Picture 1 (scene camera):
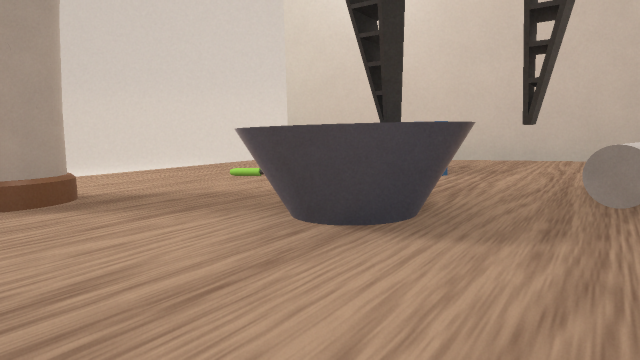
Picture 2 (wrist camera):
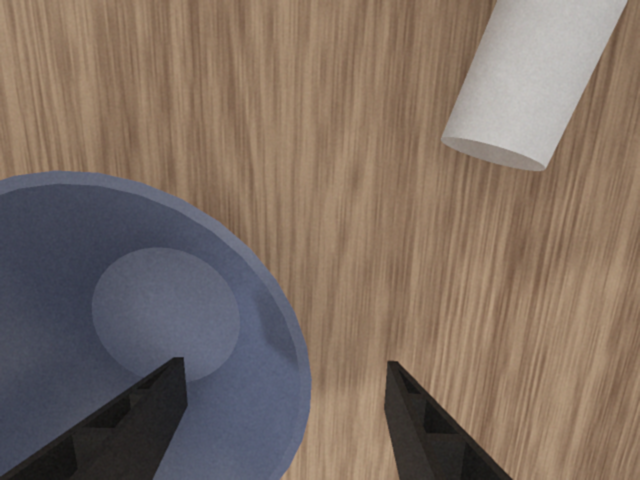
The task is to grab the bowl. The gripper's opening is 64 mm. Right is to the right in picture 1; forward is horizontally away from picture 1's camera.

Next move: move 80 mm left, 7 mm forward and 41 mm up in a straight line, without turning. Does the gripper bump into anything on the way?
No
